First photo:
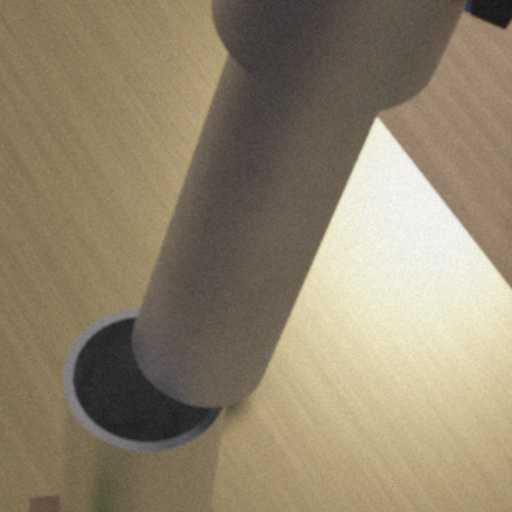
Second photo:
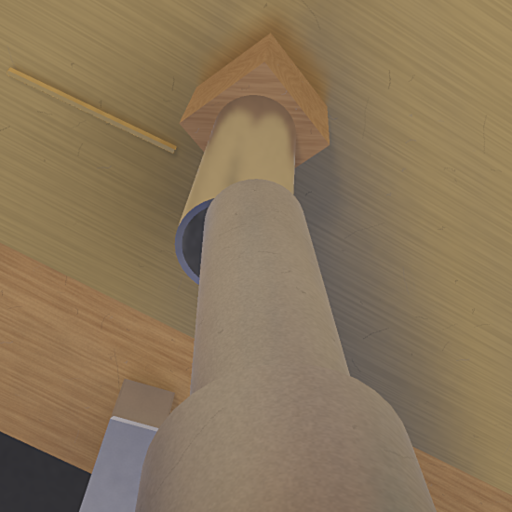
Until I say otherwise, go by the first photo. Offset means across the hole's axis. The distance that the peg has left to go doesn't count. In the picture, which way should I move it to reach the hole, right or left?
left
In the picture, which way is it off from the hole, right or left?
right
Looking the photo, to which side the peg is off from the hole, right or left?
Right
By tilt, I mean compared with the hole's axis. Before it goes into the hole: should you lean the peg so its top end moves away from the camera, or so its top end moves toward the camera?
toward
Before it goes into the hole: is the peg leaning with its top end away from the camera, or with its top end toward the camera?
away
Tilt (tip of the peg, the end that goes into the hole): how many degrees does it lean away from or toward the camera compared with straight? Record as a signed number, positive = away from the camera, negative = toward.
-4°
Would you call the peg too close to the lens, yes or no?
No
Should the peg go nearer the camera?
Yes
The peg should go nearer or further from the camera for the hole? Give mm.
Nearer, 4.7 mm.
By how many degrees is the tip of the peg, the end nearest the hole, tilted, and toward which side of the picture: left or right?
9° to the left
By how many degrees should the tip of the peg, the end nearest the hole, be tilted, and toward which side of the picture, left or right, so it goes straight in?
9° to the right
